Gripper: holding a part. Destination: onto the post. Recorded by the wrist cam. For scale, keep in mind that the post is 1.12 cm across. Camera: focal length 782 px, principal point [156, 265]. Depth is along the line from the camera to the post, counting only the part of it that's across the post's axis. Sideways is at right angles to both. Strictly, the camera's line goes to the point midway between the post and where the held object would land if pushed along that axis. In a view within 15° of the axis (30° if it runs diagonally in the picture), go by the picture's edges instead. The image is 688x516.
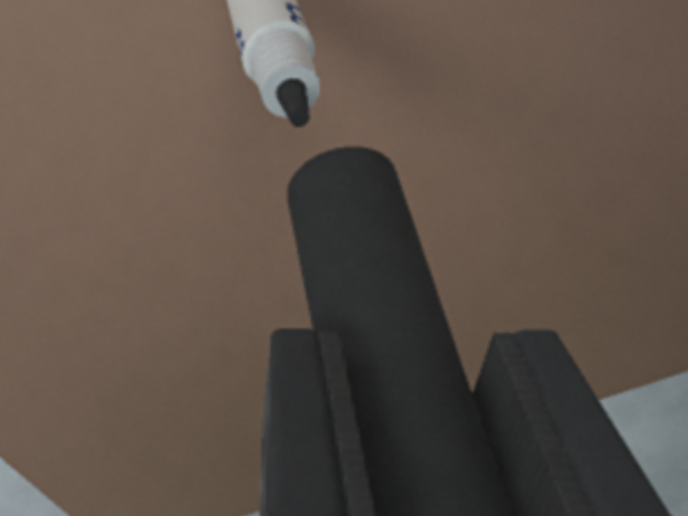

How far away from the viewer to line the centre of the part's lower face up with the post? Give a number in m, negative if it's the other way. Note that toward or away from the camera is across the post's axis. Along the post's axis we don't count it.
0.0045

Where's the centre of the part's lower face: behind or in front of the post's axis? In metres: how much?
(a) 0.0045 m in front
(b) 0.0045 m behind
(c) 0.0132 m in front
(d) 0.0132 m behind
a

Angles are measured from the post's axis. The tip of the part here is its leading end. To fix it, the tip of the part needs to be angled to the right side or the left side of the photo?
It needs to be angled to the left side.

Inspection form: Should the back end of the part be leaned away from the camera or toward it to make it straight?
The back end should be leaned 8° toward the camera.

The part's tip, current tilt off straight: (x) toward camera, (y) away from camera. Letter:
x

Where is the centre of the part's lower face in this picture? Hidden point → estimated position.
[341, 186]

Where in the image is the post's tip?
[300, 118]

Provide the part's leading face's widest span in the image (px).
113 px

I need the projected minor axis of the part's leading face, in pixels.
77 px

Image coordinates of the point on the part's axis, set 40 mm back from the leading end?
[412, 454]

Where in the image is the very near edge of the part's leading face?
[327, 148]

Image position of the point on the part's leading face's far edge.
[353, 221]

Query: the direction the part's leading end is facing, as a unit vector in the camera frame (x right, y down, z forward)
[-0.03, -0.75, 0.66]

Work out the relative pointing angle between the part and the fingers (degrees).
10°

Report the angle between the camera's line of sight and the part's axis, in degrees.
45°

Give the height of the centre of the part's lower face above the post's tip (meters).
0.0274 m

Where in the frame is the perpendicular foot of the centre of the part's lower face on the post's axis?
[333, 216]

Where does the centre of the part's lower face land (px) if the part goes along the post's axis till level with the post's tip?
[305, 91]

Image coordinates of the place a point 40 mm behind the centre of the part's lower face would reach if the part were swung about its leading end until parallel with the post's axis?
[427, 420]

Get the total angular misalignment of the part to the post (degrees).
9°
